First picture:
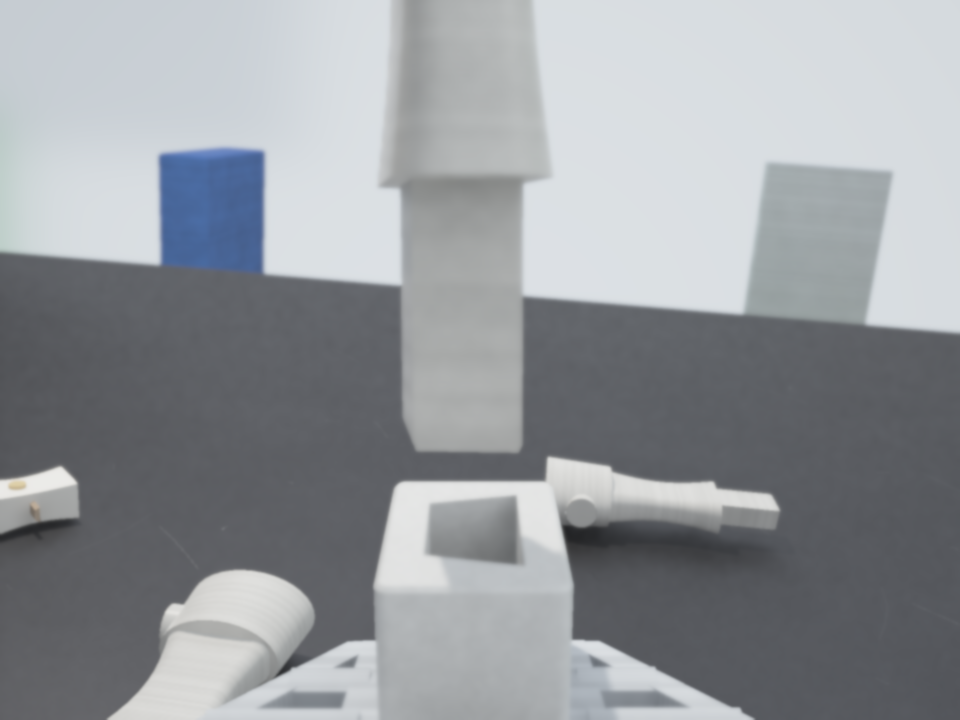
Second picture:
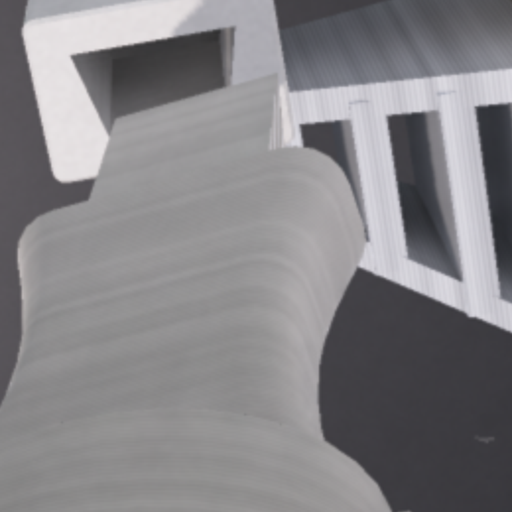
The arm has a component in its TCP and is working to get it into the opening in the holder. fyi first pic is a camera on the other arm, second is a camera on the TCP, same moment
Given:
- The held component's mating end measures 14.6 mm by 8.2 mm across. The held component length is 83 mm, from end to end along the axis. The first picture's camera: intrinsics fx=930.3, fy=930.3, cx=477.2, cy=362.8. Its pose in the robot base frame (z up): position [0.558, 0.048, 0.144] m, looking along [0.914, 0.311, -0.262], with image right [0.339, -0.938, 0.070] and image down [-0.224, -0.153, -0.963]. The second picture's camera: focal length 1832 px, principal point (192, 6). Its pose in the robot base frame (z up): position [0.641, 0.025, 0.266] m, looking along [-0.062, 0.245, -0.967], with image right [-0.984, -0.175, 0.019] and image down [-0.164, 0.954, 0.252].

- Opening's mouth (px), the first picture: (473, 527)
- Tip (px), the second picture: (212, 135)
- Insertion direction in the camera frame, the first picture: [0.00, 0.97, 0.26]
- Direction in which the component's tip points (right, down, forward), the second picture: [0.09, -0.34, 0.94]
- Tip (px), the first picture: (456, 434)
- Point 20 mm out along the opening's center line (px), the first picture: (473, 314)
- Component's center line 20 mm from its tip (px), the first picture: (455, 195)
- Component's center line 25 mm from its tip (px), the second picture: (184, 274)
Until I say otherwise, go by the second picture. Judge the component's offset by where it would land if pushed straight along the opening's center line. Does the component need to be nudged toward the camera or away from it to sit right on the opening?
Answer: Toward it
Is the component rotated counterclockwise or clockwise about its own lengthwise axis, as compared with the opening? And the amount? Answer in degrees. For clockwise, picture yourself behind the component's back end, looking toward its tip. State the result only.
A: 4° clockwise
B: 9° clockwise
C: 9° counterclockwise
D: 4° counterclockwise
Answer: C
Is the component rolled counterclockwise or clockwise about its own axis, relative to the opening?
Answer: Counterclockwise
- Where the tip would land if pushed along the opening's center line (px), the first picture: (457, 547)
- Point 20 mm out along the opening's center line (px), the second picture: (163, 173)
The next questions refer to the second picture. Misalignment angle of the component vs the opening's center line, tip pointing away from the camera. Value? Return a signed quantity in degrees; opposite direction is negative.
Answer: -1
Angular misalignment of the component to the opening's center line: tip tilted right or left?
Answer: Right
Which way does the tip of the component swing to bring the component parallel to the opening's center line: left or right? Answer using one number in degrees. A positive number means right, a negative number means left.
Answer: -7
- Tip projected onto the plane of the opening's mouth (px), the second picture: (207, 91)
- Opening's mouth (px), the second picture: (160, 84)
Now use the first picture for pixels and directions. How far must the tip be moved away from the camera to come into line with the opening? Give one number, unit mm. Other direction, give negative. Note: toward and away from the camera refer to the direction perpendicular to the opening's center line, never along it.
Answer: 4
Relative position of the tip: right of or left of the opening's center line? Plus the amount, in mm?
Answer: Left, 1 mm
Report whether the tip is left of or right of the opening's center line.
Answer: Left
